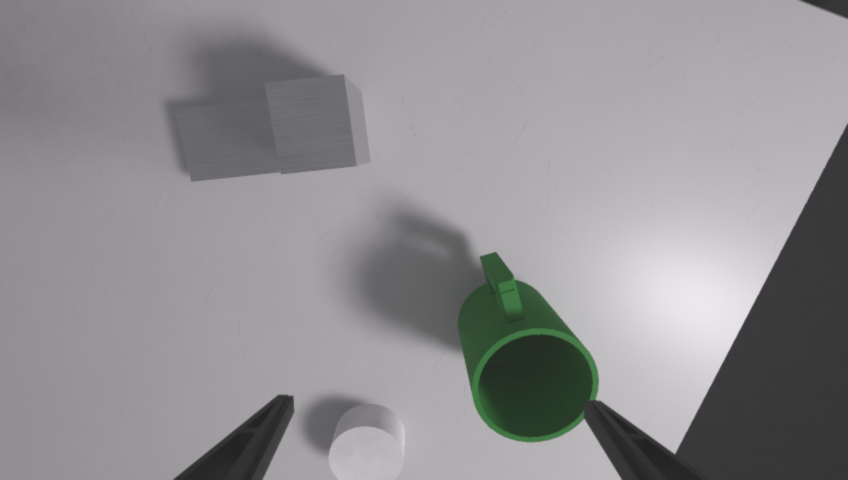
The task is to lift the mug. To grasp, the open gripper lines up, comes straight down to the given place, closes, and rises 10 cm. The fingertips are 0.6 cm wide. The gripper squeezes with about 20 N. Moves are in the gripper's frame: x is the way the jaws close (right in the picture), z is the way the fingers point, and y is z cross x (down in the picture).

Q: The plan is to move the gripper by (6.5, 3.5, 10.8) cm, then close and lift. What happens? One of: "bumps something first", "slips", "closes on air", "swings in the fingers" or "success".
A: success

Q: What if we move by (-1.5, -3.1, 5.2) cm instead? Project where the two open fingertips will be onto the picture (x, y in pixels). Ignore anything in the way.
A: (292, 266) and (511, 271)

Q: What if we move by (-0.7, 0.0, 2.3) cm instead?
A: (294, 366) and (543, 371)

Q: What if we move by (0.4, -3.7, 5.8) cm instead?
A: (337, 250) and (550, 256)

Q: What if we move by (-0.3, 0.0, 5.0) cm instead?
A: (321, 335) and (534, 339)
